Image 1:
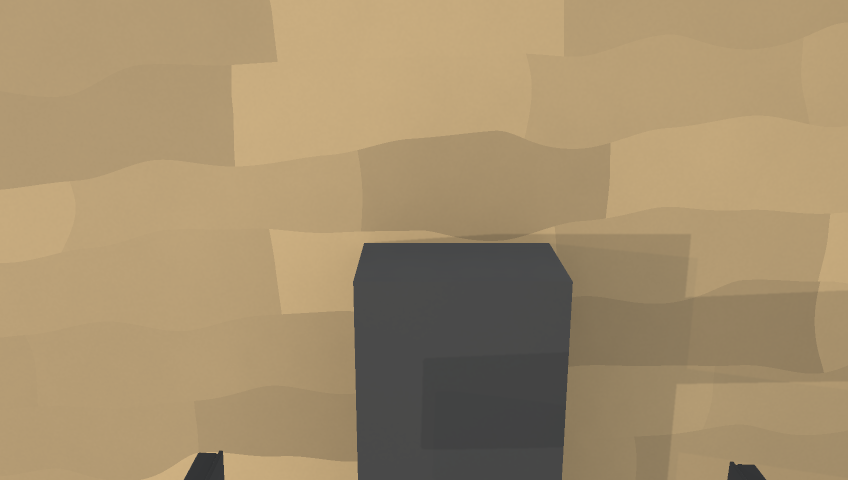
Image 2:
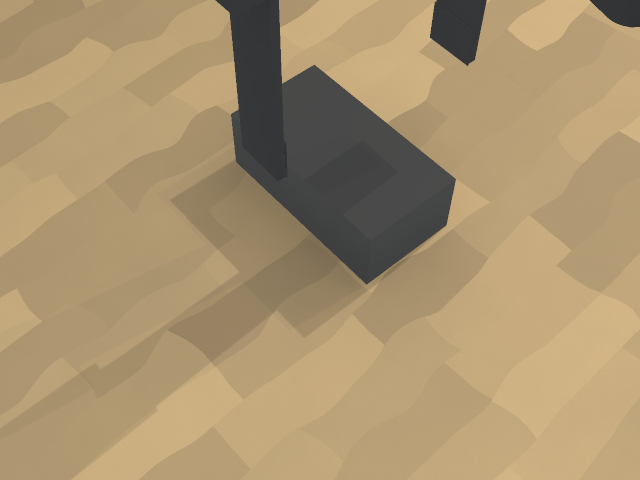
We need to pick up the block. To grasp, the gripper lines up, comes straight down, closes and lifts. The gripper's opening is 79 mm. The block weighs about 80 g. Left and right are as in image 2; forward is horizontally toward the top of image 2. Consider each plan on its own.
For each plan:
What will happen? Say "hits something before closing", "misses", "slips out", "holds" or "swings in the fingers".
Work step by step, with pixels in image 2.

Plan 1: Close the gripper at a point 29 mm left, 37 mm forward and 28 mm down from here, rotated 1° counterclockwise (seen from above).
Open fingertips: [196, 133] and [358, 40]
Their height above the table: 30 mm
Way in: clear.
Between the pads: nothing. They close 3 mm short of it.
Answer: misses

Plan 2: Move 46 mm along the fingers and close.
Open fingertips: [274, 244] and [433, 140]
Their height above the table: 12 mm
Way in: clear.
The fingers overlap it by 15 mm from their tips.
Width at the pads: 41 mm
Once gripped, the pads press on it head-on.
Weight: about 80 g
Center of mass: [339, 170], 11 mm horizontally from the middle of where it's gripped
The pads can hold that.
Answer: holds

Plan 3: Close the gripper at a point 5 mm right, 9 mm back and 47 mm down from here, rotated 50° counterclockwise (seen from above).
Open fingertips: [373, 301] and [368, 132]
Their height above the table: 11 mm
Way in: a finger hits the block at [345, 102].
Answer: hits something before closing

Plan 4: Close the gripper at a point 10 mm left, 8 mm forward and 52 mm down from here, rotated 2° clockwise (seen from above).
Open fingertips: [246, 233] and [408, 137]
Their height above the table: 7 mm
Way in: clear.
The fingers overlap it by 21 mm from their tips.
Width at the pads: 41 mm
Once gripped, the pads press on it head-on.
Weight: about 80 g
Center of mass: [339, 170], 1 mm horizontally from the middle of where it's gripped
The pads can hold that.
Answer: holds

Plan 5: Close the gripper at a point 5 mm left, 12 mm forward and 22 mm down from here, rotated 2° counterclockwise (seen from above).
Open fingertips: [260, 179] and [421, 73]
Their height above the table: 36 mm
Way in: clear.
Between the pads: nothing. They close 9 mm short of it.
Answer: misses
